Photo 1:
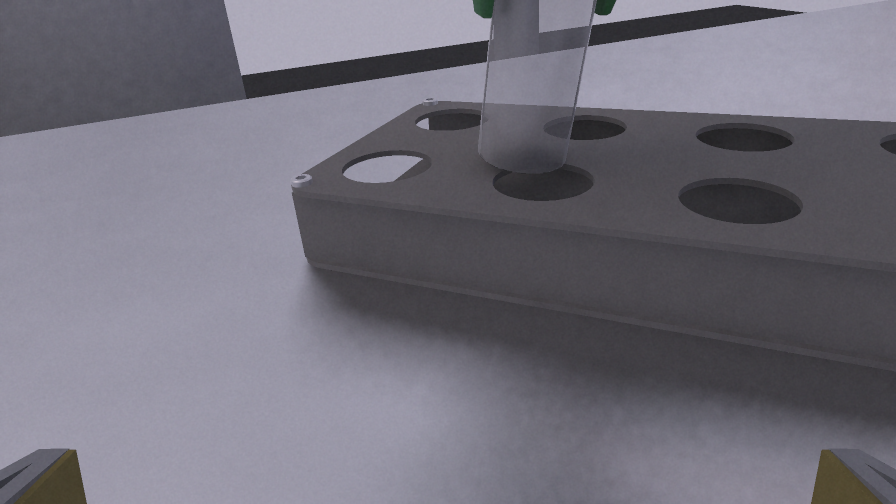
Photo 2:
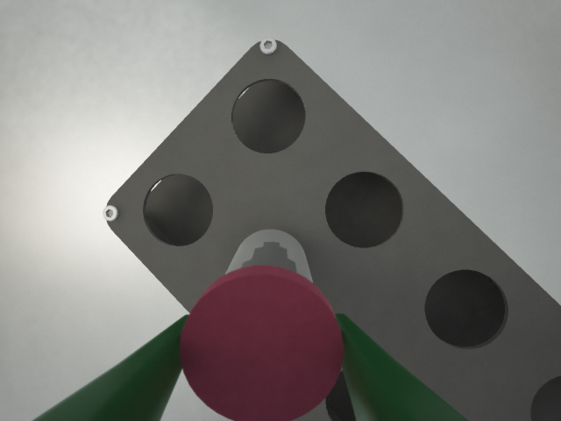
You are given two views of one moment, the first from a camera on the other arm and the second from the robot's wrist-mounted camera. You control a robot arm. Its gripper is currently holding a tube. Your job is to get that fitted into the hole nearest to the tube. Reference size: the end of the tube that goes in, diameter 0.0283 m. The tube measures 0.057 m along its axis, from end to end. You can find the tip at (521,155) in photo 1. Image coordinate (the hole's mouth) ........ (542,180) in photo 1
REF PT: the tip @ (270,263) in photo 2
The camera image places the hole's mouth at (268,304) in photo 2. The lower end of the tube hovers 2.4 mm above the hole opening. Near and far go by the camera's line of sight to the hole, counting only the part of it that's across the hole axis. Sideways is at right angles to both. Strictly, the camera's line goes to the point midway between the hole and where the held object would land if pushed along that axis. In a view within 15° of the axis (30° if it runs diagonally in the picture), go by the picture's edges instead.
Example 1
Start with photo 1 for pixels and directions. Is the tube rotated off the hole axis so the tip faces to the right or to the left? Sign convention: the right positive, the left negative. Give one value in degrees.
-8.6
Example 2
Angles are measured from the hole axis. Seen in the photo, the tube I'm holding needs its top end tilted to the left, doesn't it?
Yes
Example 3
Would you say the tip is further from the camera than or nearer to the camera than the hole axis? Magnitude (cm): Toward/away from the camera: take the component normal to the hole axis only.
further, 1.5 cm
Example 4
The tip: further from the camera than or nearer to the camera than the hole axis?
further
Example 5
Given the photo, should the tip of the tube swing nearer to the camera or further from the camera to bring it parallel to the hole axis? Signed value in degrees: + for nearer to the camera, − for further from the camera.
+5.3
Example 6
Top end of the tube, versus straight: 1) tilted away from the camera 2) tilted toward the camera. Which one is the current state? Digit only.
2
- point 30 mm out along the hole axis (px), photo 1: (543,79)
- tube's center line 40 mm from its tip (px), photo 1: (540,27)
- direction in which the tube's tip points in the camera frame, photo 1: [-0.07, 0.82, 0.57]
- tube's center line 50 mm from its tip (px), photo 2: (263,333)
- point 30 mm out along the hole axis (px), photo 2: (255,334)
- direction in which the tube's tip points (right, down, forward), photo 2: [0.00, -0.15, 0.99]
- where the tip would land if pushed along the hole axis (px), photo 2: (271,262)
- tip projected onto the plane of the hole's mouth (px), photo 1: (521,162)
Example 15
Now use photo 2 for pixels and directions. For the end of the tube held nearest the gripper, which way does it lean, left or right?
right
